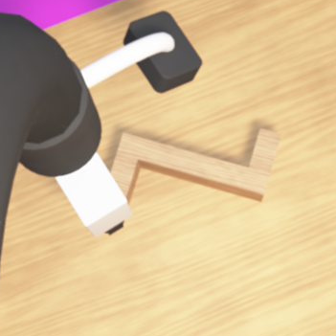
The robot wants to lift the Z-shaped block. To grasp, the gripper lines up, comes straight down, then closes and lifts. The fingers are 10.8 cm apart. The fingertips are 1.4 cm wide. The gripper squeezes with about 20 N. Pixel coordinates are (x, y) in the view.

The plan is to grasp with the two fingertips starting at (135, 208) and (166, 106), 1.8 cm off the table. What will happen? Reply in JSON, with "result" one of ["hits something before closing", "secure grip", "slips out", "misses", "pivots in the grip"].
{"result": "secure grip"}
